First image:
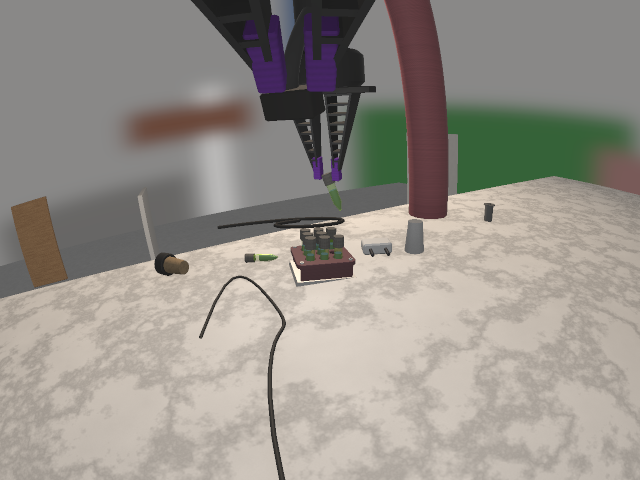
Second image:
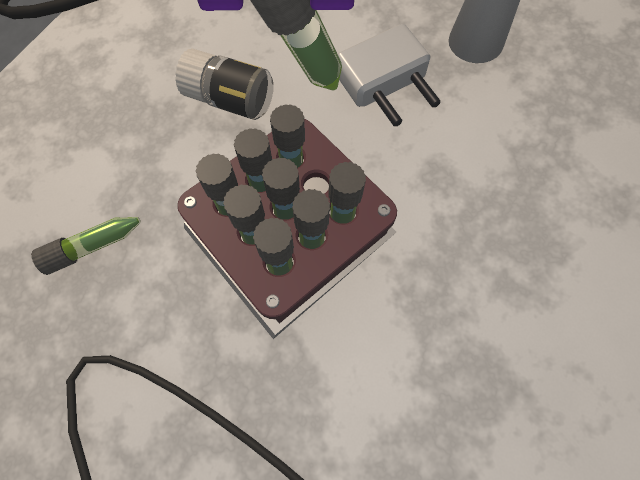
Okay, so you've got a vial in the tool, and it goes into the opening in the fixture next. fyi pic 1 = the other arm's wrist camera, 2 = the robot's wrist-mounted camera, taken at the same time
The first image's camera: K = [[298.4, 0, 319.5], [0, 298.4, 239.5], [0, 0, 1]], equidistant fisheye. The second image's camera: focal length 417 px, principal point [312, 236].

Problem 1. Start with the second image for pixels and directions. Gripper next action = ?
Swing the vial's back end 18.8° right and 11.4° to the far side, pivoting on its tip. Move the vial 4.6 mm left and 2.9 mm to the near side. Then push it straight in.
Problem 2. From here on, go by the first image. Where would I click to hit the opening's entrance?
[334, 252]
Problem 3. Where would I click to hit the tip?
[340, 210]
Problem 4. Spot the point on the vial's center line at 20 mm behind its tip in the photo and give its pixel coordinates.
[333, 192]
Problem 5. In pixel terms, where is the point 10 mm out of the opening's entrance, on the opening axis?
[334, 243]
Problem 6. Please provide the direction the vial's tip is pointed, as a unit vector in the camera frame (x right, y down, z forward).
[0.36, 0.88, 0.30]
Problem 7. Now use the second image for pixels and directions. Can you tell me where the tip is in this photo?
[333, 86]
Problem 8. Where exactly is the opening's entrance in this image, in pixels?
[316, 182]
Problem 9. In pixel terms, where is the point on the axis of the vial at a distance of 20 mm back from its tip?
[308, 40]
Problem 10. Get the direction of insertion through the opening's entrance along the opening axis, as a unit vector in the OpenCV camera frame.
[0.01, 0.38, 0.93]
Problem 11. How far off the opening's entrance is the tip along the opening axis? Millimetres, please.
47.6 mm
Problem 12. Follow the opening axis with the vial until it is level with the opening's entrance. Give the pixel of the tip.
[328, 176]
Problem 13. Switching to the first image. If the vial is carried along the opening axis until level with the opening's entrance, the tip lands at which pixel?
[339, 252]
